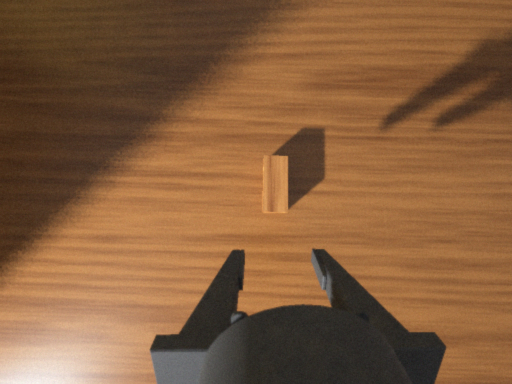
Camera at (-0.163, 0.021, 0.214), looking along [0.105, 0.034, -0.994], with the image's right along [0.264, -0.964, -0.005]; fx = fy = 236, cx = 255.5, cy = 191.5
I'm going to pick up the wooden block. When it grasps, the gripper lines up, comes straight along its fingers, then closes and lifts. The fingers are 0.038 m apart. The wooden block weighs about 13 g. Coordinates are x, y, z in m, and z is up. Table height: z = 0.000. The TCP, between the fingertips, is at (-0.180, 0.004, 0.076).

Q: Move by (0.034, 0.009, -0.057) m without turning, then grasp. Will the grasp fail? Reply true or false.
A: false
